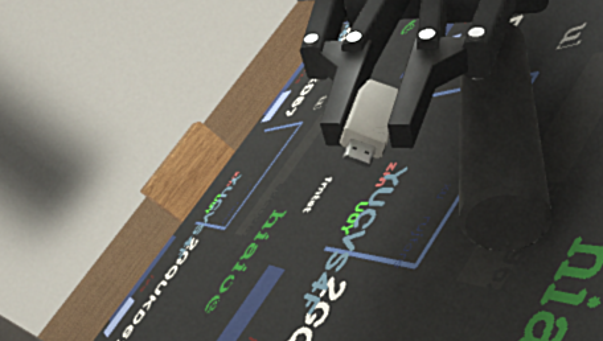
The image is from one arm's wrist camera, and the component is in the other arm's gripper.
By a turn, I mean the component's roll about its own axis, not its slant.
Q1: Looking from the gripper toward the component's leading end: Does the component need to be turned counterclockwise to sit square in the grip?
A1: No
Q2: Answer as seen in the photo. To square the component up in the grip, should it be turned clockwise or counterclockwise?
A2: Counterclockwise
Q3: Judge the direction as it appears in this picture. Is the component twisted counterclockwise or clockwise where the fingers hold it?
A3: Clockwise
